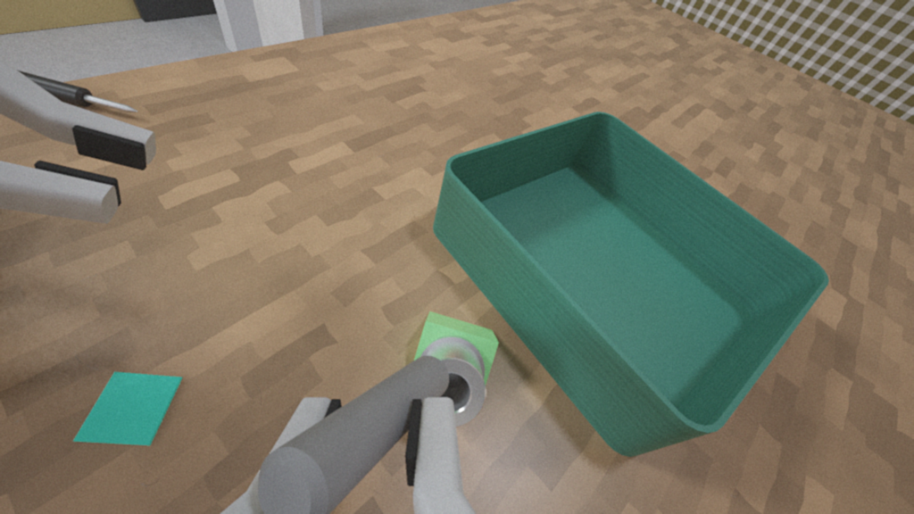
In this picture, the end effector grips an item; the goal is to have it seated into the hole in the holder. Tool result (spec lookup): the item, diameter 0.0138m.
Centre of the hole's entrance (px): x=450, y=393
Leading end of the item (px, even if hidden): x=430, y=375
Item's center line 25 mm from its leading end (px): x=396, y=403
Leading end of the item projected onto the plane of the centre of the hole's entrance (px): x=434, y=353

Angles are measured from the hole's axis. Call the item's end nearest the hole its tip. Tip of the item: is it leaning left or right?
Right.

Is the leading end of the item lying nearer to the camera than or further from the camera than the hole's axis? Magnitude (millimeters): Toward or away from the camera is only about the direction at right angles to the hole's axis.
15.4 mm nearer

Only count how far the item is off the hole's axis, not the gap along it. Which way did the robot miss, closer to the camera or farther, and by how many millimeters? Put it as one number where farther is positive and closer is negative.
-15.4 mm
